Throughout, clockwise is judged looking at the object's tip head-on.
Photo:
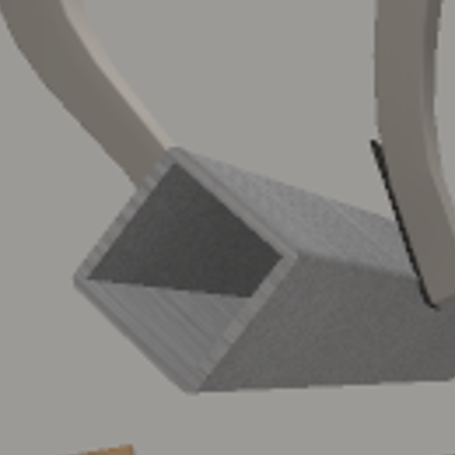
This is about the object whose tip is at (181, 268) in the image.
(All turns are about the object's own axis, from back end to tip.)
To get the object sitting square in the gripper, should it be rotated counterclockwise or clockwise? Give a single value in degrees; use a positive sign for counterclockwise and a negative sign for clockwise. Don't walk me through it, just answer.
-30
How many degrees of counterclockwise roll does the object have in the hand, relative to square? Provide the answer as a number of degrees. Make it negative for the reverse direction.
30
